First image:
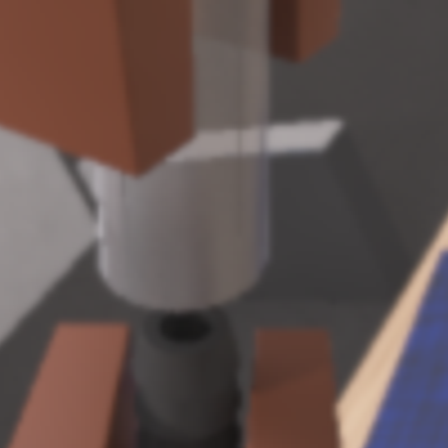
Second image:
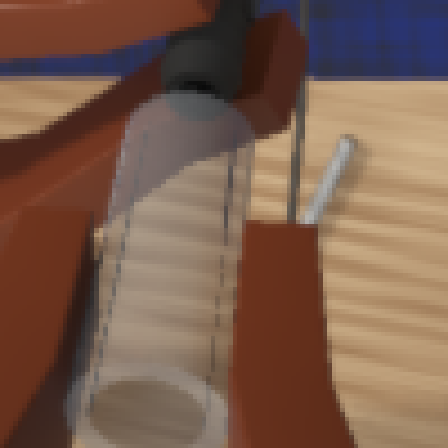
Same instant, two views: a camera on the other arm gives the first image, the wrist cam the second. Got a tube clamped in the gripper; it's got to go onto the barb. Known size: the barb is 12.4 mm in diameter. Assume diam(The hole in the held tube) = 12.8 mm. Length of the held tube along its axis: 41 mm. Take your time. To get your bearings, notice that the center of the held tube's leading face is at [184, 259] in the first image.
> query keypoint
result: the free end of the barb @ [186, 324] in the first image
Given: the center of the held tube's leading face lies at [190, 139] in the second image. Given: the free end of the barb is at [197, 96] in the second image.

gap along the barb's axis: 8.6 mm
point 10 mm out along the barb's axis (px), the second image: [189, 147]
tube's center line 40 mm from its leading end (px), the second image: [148, 408]
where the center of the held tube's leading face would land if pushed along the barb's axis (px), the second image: [197, 96]
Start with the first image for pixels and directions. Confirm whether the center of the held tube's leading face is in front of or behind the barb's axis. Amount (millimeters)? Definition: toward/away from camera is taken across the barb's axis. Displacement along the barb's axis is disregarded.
0.0 mm
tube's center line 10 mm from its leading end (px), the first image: [182, 180]
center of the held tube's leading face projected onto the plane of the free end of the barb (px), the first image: [186, 324]
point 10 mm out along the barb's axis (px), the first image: [183, 249]
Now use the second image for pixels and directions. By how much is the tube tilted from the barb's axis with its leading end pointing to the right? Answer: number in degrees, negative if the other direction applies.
-0.1
